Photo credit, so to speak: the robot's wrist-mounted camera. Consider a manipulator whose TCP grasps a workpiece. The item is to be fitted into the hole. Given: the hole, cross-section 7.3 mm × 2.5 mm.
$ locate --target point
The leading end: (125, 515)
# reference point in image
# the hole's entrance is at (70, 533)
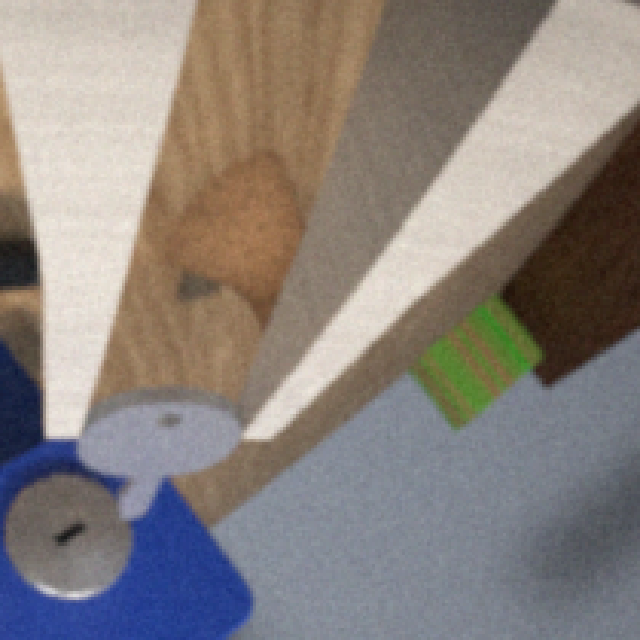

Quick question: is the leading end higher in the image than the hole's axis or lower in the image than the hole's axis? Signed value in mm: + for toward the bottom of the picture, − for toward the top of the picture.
-1.0
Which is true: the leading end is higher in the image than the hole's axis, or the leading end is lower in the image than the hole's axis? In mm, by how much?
1.0 mm higher
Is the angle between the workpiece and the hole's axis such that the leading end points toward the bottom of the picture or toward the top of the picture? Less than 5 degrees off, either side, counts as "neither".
neither
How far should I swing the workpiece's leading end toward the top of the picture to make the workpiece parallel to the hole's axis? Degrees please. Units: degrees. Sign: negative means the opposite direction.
2
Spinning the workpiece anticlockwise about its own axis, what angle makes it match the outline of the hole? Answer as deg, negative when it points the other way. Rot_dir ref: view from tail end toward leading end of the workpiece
34
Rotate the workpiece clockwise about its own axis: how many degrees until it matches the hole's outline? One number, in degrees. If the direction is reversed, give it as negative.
-34
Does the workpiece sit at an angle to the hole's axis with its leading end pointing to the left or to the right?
Right
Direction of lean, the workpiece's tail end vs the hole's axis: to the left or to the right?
Left
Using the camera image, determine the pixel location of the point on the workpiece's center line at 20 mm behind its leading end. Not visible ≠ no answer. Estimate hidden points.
(142, 474)
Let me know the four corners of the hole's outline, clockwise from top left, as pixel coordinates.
(52, 537), (80, 520), (87, 529), (59, 547)
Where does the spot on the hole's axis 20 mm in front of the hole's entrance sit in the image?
(88, 499)
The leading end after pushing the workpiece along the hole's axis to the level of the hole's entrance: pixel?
(115, 530)
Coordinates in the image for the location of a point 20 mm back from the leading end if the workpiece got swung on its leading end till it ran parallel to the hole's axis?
(152, 478)
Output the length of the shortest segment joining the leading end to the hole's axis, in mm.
9.9
